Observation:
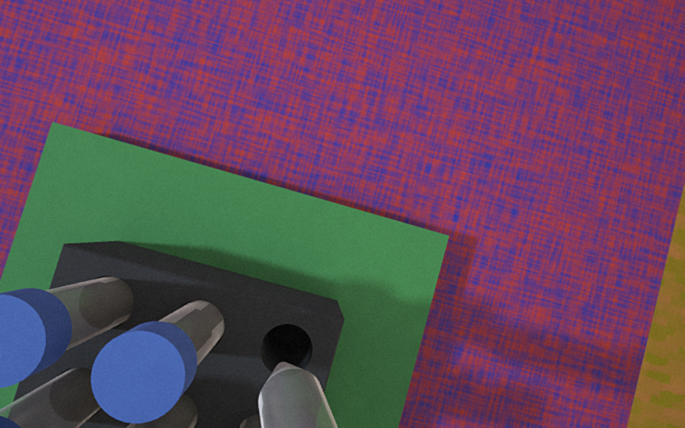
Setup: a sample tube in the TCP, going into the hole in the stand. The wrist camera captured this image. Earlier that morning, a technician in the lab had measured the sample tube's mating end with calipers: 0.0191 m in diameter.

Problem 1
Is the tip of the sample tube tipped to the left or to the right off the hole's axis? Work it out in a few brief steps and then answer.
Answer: Tip at [282, 368]
20 mm back along its center line: [292, 403]
If it were straight, that would be at [277, 390]
The difference has a component of 16.6 px to the right
At about 3.43 px/mm, that's 16.6 / 3.43 = 4.8 mm
Its rear end leans asin(4.8 / 20) = 14° that way, so its tip points to the left
=> left
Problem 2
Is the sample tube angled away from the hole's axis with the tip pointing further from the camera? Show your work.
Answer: Tip at [282, 368]
20 mm back along its center line: [292, 403]
If it were straight, that would be at [277, 390]
The difference has a component of 11.4 px further from the camera
At about 3.5 px/mm, that's 11.4 / 3.5 = 3.3 mm
Its rear end leans asin(3.3 / 20) = 9° that way, so its tip points nearer to the camera
=> no
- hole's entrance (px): [286, 350]
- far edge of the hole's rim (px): [281, 375]
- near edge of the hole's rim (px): [291, 324]
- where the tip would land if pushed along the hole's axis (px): [286, 350]
